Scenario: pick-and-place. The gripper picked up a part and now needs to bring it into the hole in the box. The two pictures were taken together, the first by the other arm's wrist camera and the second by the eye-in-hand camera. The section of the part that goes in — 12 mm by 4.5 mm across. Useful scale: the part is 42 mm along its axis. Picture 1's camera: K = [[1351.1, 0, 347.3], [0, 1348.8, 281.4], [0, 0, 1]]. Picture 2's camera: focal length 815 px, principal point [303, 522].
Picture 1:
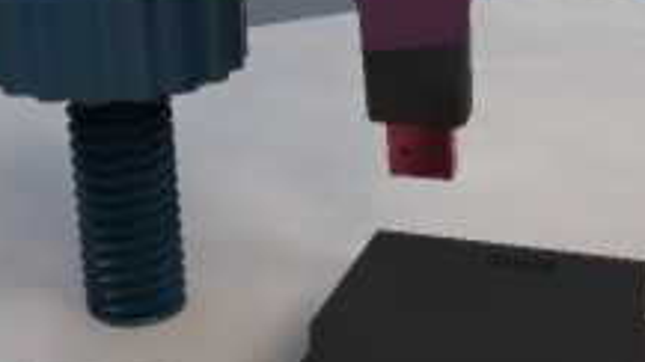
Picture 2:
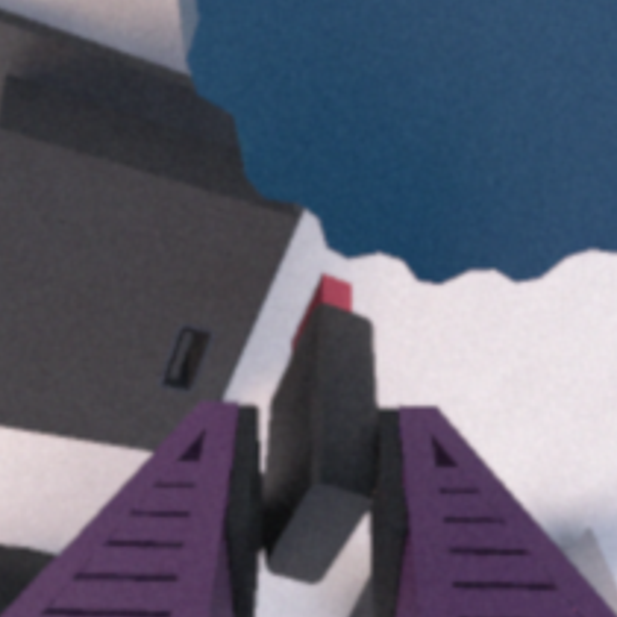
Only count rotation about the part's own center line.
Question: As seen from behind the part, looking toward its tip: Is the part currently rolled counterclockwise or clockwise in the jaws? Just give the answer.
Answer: clockwise
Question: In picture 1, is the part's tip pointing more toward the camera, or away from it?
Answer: away
